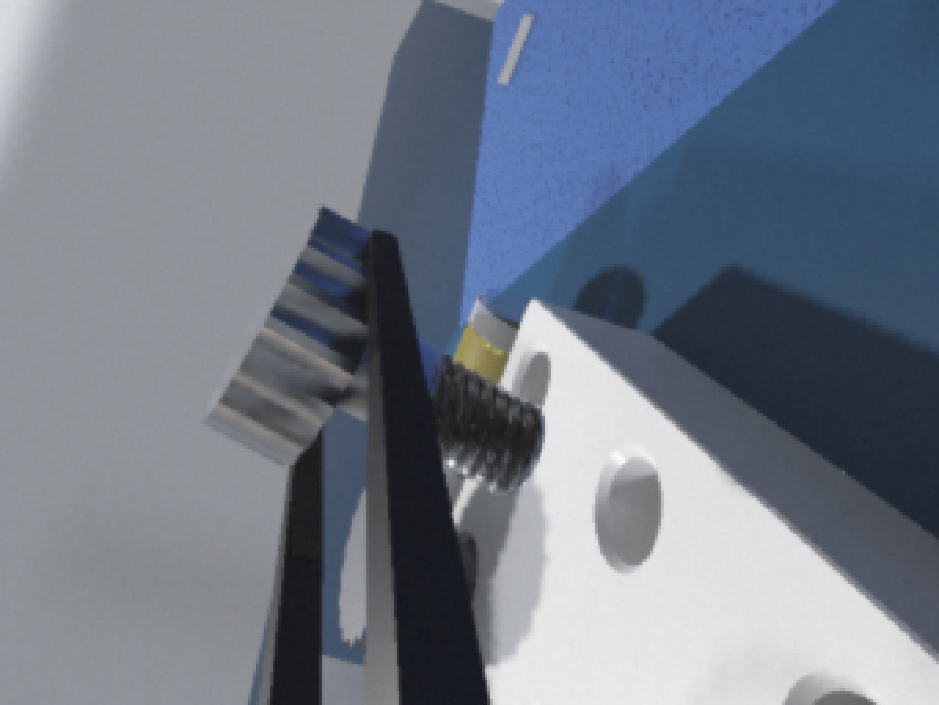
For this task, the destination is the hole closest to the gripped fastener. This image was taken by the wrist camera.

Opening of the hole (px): (625, 506)
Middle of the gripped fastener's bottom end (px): (520, 451)
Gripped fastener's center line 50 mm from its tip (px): (308, 333)
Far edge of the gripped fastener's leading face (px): (502, 446)
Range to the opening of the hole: 18.4 cm
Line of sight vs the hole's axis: 58°
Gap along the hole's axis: 27.9 mm
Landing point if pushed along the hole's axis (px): (642, 487)
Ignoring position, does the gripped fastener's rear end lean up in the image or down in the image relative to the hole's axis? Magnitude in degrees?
Up, 11°
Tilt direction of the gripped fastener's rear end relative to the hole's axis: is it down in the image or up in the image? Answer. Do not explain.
Up
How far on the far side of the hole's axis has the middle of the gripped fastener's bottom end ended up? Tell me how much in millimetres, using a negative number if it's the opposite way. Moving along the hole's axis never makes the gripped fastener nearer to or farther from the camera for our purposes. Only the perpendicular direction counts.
-5.3
